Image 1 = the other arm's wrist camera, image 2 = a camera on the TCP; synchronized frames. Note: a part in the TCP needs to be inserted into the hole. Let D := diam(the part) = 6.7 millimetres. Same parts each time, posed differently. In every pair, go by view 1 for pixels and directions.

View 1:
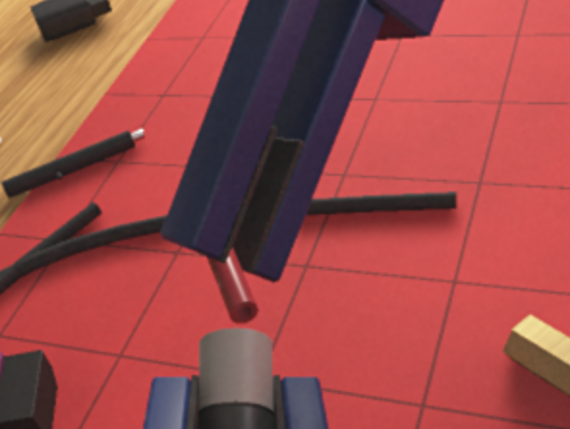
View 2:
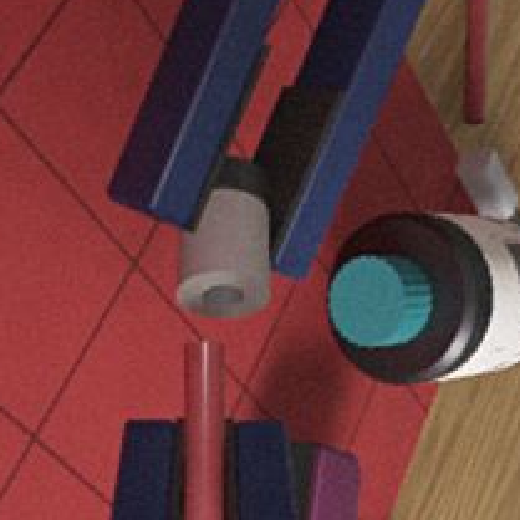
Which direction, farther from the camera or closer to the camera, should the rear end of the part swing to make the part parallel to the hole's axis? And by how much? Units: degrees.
closer, 19.7°
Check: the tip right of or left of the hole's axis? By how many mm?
right, 2 mm
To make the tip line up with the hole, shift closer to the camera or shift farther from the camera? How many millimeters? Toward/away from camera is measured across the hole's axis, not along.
closer, 2 mm
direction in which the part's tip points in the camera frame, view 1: [0.26, 0.70, -0.66]

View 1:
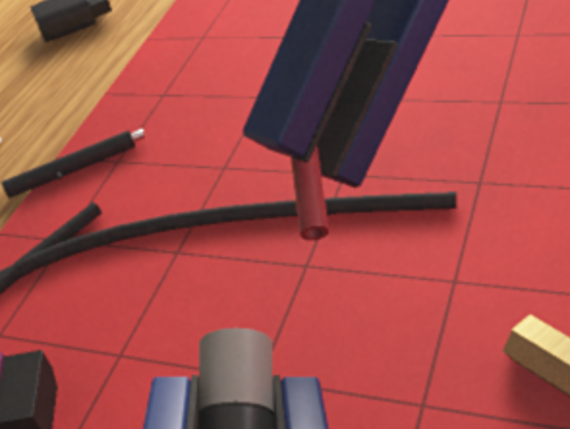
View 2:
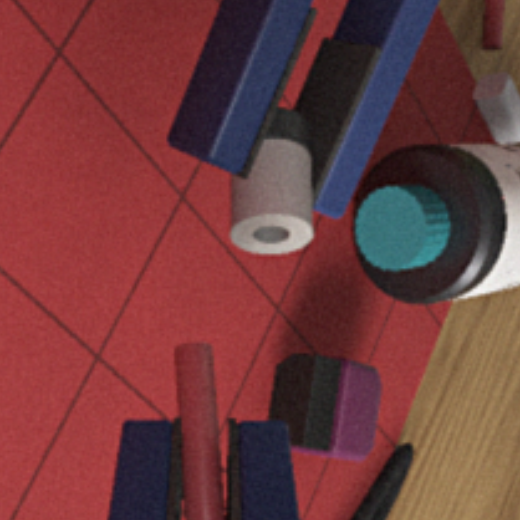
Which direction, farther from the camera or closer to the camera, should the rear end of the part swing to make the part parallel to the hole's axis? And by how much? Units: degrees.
farther, 2.1°
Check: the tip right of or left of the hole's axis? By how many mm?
right, 18 mm
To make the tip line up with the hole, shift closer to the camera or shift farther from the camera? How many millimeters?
closer, 1 mm
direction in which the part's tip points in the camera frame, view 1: [0.08, 0.93, -0.37]

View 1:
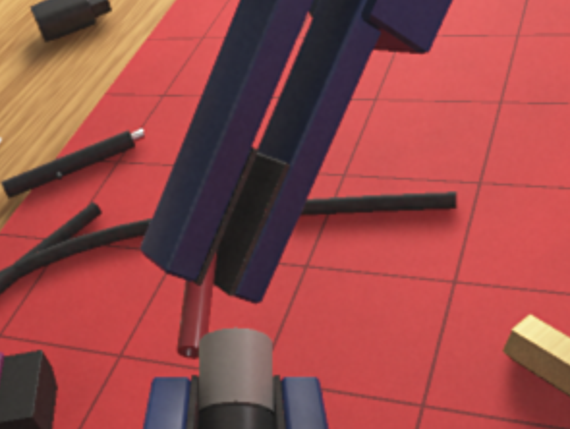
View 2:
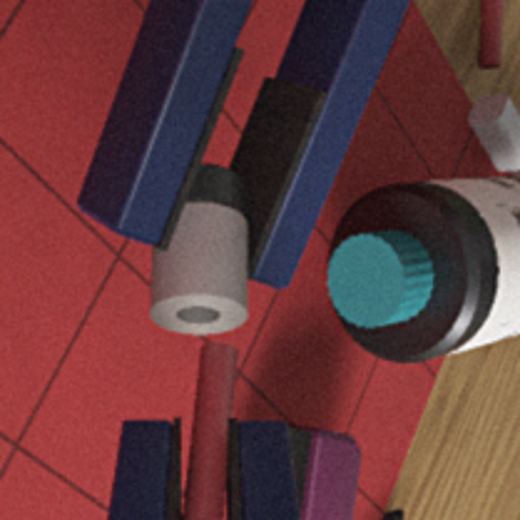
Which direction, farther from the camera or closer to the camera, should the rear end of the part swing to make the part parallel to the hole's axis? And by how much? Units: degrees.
closer, 2.6°
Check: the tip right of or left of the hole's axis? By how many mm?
left, 10 mm
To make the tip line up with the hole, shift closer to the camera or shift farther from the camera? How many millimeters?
closer, 8 mm
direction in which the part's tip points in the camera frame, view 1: [-0.08, 0.90, -0.44]

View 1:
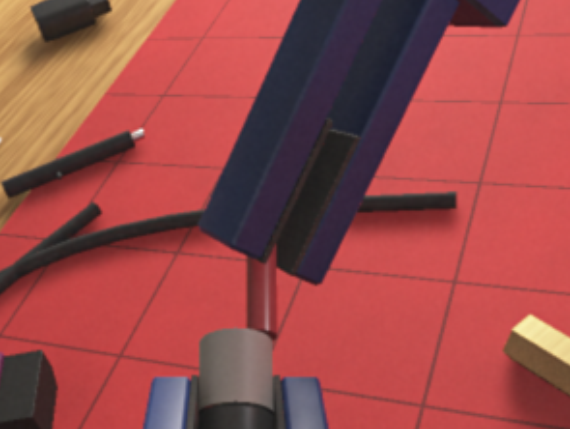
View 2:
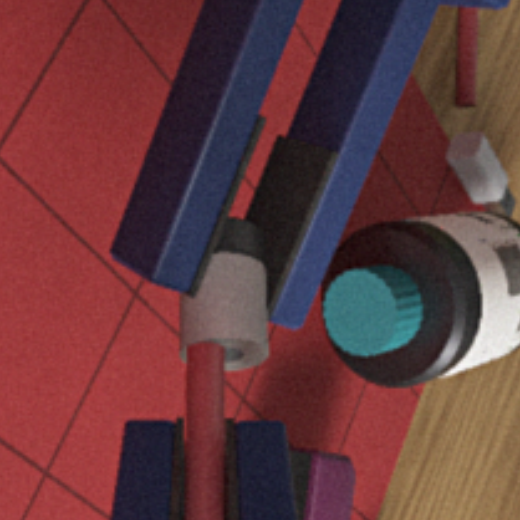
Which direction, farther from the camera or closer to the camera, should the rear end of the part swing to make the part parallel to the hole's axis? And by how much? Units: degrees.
closer, 1.2°
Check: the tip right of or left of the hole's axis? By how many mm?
right, 6 mm
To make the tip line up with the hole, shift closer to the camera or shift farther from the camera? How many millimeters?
farther, 2 mm
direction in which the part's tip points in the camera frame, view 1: [-0.01, 0.91, -0.42]

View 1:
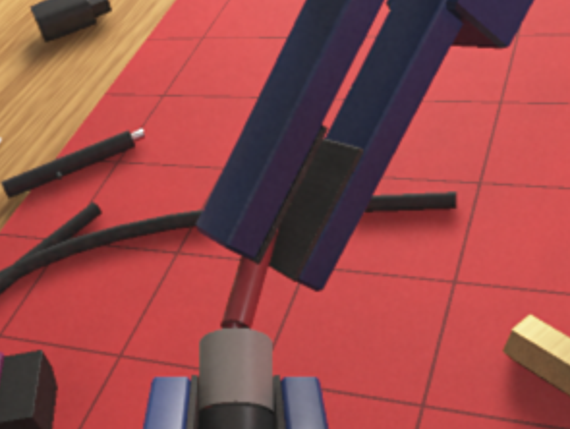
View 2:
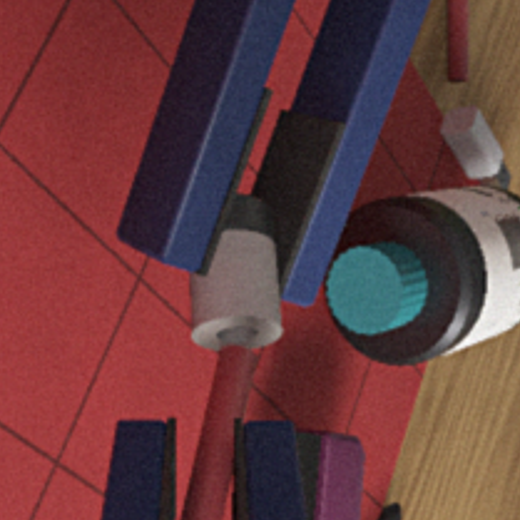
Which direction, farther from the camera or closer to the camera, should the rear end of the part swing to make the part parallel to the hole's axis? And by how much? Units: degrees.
closer, 7.6°
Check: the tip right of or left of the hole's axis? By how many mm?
0 mm
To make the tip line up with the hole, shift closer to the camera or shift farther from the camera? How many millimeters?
0 mm
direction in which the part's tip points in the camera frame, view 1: [-0.23, 0.83, -0.50]

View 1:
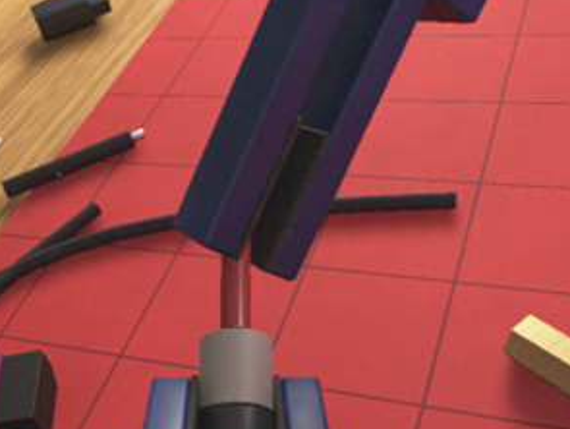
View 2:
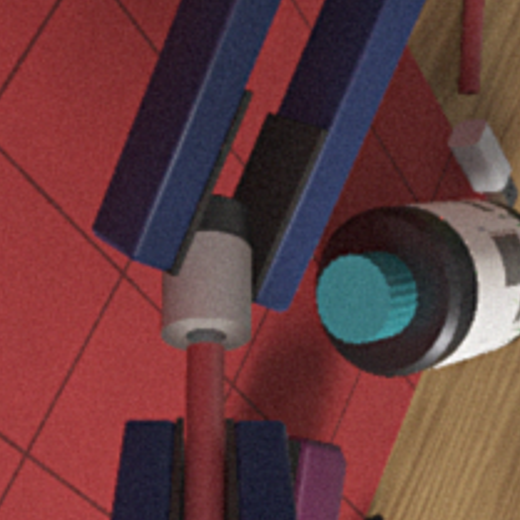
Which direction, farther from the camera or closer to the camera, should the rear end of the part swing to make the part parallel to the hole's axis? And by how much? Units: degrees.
0.0°
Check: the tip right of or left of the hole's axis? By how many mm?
0 mm
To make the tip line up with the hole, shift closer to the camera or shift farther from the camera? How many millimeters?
0 mm
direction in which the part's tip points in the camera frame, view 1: [0.00, 0.92, -0.40]
